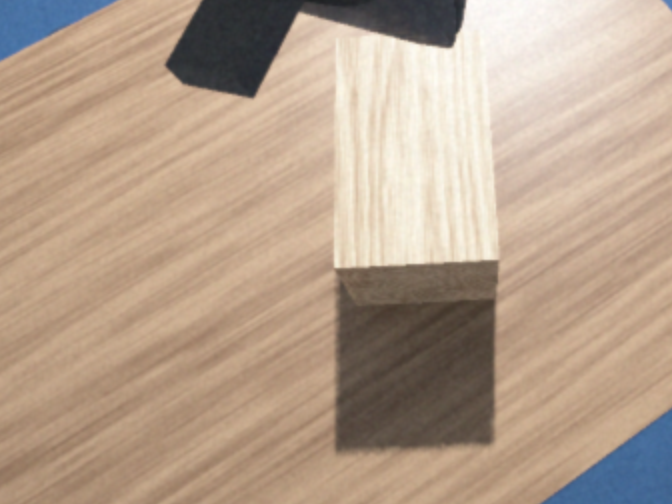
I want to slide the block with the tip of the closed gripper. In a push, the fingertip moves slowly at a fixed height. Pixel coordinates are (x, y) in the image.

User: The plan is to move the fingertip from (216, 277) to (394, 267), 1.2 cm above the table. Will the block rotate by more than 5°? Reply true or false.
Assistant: true
